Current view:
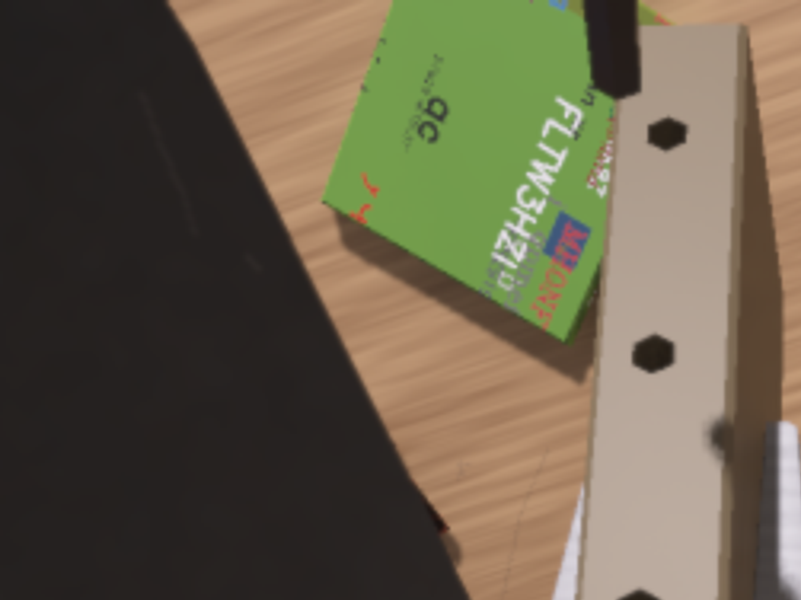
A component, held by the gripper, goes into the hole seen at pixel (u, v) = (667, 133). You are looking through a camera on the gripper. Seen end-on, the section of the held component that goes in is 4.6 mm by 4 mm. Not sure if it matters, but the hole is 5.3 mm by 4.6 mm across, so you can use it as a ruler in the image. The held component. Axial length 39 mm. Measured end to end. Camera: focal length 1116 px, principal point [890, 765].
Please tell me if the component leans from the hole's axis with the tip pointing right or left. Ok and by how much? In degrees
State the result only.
8° left

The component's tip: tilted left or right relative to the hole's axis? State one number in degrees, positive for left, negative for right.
8

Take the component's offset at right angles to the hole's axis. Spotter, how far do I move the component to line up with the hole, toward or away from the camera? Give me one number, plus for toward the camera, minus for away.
-26.3 mm
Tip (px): [617, 81]
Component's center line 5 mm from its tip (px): [612, 29]
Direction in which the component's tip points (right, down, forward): [-0.16, 0.25, 0.95]
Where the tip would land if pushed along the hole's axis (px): [680, 321]
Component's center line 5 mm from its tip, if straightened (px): [602, 25]
